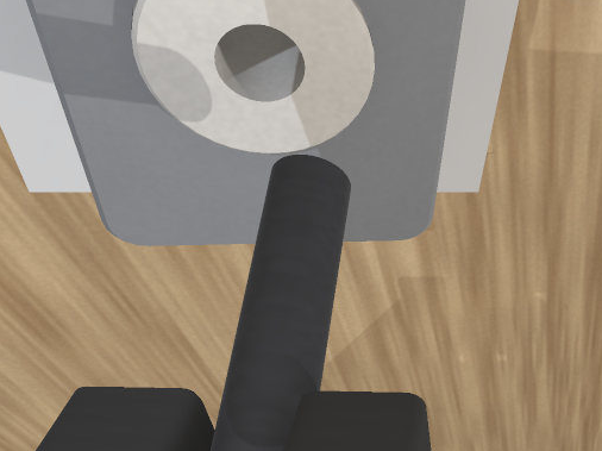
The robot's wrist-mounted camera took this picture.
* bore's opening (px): (260, 64)
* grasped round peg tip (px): (311, 181)
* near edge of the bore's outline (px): (255, 24)
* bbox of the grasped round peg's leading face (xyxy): [271, 154, 350, 205]
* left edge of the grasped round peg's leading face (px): (271, 175)
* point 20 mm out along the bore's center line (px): (274, 226)
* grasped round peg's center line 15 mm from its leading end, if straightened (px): (328, 311)
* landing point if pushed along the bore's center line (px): (303, 120)

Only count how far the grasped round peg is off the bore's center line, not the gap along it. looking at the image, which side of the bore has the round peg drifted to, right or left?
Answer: right

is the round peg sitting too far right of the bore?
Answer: yes

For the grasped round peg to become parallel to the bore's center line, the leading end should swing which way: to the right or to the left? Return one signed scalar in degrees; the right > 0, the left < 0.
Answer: -13.4

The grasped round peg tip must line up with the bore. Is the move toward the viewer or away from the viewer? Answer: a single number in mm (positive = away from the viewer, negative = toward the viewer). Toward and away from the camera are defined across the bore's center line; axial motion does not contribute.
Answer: -6

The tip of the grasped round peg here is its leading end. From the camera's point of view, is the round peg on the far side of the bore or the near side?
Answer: The far side

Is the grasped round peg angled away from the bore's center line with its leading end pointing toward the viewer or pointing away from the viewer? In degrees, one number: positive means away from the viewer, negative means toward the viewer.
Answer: -10.5
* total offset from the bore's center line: 7 mm
